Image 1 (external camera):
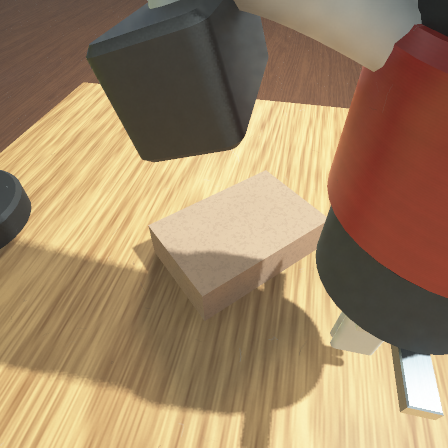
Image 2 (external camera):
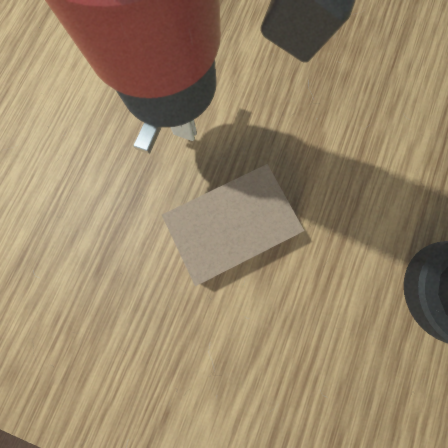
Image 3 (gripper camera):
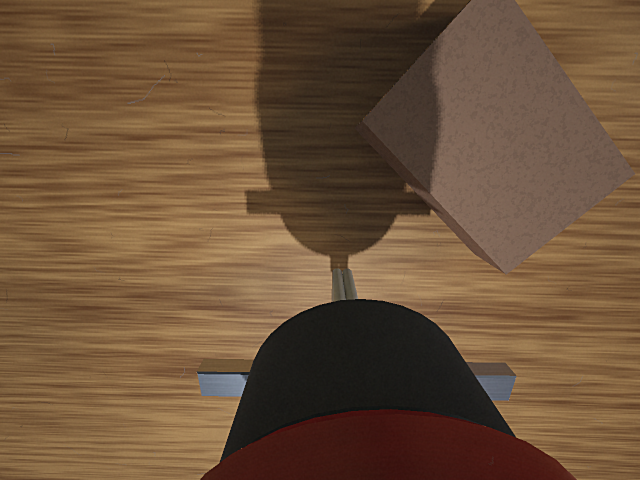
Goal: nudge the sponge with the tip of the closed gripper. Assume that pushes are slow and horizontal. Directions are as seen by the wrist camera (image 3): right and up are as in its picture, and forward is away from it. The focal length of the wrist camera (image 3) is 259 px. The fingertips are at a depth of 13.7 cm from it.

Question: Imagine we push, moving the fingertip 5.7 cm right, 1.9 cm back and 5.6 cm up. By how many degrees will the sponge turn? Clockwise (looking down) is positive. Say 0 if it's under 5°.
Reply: 0
